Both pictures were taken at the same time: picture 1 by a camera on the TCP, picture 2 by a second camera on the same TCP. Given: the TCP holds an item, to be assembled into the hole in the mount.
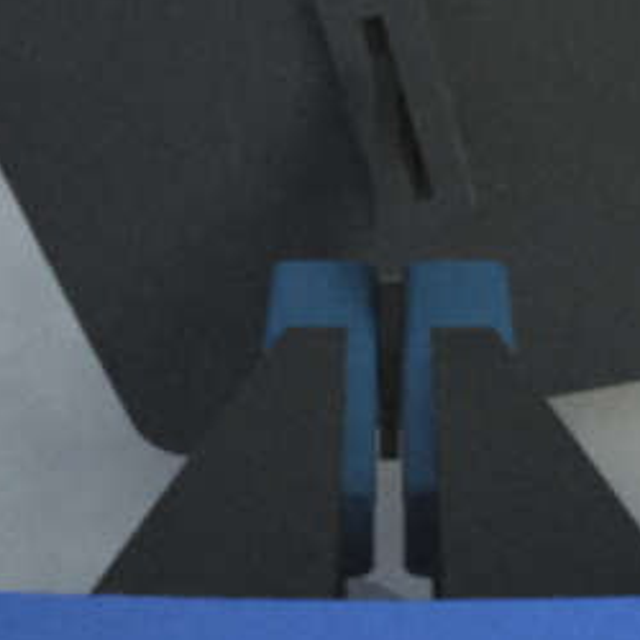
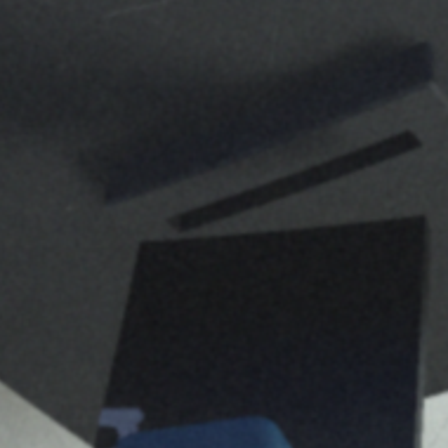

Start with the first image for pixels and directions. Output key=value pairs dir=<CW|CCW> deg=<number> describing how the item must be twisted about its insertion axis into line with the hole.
dir=CCW deg=14
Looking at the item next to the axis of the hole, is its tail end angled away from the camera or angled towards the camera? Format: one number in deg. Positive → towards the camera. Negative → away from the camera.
-5
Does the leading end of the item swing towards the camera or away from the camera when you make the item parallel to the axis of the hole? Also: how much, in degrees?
Away, 5°
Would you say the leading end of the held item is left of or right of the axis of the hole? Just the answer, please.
Left
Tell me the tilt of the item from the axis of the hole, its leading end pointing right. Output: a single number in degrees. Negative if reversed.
-1
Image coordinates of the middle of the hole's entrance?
(398, 112)
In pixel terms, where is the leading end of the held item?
(385, 146)
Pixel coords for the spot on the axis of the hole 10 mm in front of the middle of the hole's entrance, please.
(398, 165)
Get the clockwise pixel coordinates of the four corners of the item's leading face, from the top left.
(374, 52), (396, 51), (395, 230), (376, 230)
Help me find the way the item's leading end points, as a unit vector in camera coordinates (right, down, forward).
[-0.01, -0.70, 0.72]
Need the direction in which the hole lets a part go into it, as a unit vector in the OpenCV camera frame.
[0.01, -0.63, 0.77]
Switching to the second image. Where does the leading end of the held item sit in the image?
(281, 236)
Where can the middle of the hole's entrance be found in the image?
(288, 185)
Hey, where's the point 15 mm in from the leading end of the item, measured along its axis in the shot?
(260, 396)
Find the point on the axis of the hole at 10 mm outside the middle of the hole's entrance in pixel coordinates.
(285, 279)
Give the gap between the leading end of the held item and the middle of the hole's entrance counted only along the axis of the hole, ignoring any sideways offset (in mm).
6 mm
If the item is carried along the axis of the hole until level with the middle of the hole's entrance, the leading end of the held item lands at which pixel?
(284, 176)
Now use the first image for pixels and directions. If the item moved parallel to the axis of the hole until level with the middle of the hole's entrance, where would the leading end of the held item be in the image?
(386, 112)
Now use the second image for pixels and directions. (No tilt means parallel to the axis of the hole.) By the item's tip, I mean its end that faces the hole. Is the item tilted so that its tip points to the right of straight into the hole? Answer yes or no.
yes
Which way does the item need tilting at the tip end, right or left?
Left
